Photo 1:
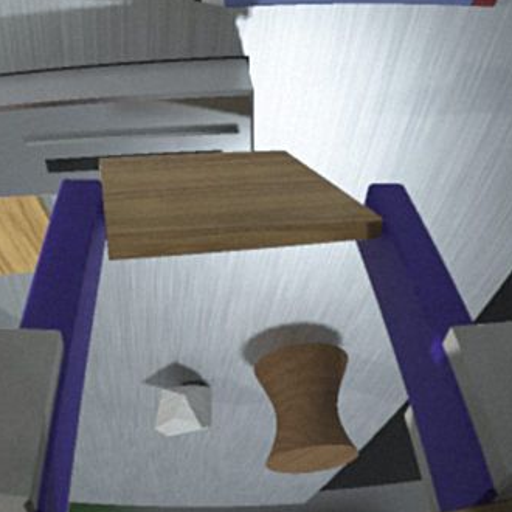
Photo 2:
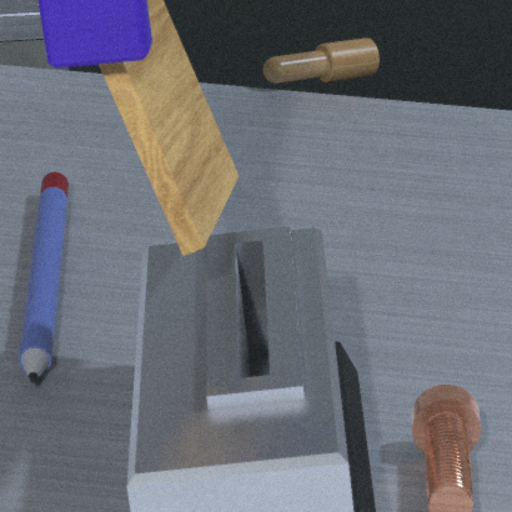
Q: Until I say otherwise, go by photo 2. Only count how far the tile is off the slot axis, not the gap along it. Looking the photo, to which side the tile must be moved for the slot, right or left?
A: Right

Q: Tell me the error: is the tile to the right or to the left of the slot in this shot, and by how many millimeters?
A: To the left, 6 millimeters

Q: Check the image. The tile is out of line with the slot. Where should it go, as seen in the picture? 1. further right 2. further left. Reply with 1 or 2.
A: 1

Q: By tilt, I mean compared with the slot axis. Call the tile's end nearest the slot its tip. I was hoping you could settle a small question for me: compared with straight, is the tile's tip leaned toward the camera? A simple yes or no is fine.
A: Yes

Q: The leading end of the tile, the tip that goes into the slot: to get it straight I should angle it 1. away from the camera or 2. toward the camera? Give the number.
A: 1

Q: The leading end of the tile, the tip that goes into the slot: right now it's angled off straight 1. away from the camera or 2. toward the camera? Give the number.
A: 2

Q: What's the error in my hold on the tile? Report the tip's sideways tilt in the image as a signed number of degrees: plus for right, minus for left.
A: 16°

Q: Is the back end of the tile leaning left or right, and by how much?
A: Left, 16°

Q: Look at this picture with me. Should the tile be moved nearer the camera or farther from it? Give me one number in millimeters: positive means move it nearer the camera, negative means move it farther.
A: +24 mm

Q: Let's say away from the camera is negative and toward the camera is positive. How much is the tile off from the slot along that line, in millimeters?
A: -24 mm

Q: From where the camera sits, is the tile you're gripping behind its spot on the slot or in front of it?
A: Behind
